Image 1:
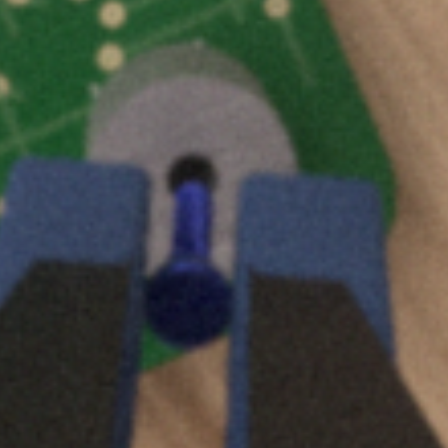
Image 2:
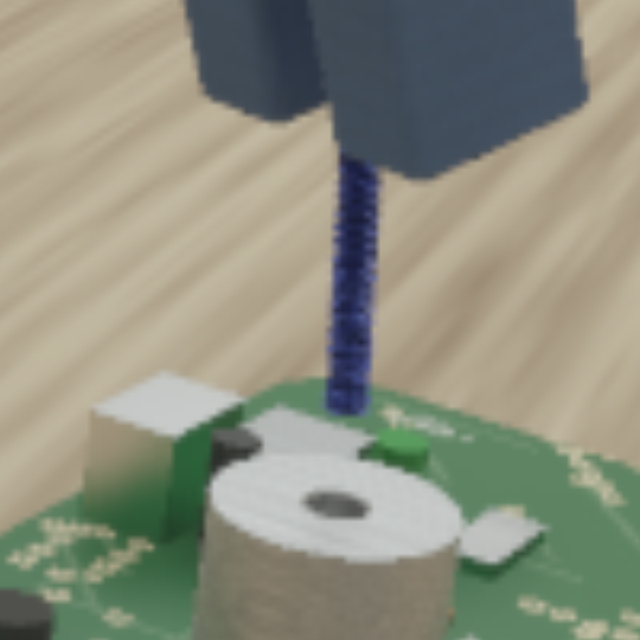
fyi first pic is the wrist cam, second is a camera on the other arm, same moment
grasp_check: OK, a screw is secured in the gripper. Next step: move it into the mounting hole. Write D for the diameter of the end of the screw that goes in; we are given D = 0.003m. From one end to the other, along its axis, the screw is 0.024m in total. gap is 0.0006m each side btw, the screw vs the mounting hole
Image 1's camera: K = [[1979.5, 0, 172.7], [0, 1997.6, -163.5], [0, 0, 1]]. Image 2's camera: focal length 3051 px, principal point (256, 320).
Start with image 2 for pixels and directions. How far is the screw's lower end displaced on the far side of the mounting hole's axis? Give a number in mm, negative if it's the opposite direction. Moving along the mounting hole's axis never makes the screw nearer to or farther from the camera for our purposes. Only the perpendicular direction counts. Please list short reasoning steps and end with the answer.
Image 2: tip at (346, 410), mounting hole at (336, 504)
Image 1: tip at (194, 201), mounting hole at (193, 181)
Let g be the gap along the axis, d the offset away from image 2's camera, and s the offset to the right in image 2
s ≈ -0.2 mm
In image 2 it looks 6.0 mm out along the axis: 0.92 g + 0.39 d = 6.0
In image 1 it looks 1.5 mm out along the axis: 0.23 g - 0.81 d - 0.54 s = 1.5
Solving: g = 6.5 mm, d = 0.1 mm
=> +0.1
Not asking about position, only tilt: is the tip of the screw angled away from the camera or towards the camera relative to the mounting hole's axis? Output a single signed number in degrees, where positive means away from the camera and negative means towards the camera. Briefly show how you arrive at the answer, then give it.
If it were straight, the screw would be seen about 69° from end-on
It's seen about 70° from end-on
Its tail end leans 70 - 69 = 1° away from the camera, so its tip points towards the camera
=> -1
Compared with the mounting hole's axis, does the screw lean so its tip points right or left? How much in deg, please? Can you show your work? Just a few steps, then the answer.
Tip at (346, 410)
10 mm back along its center line: (354, 259)
If it were straight, that would be at (367, 262)
The difference has a component of 13.2 px left
At about 15.99 px/mm, that's 13.2 / 15.99 = 0.8 mm
Its tail end leans asin(0.8 / 10) = 5° that way, so its tip points right
=> Right, 5°
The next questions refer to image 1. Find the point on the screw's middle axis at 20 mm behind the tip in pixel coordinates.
(188, 288)
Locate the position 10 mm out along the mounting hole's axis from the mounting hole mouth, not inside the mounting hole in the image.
(201, 212)
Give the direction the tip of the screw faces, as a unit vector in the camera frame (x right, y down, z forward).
[0.03, -0.10, 0.99]
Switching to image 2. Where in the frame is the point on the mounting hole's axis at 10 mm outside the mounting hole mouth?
(357, 360)
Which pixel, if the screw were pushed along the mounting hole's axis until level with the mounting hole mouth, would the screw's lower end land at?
(333, 502)
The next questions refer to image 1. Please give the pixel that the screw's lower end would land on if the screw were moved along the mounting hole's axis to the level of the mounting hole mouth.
(189, 182)
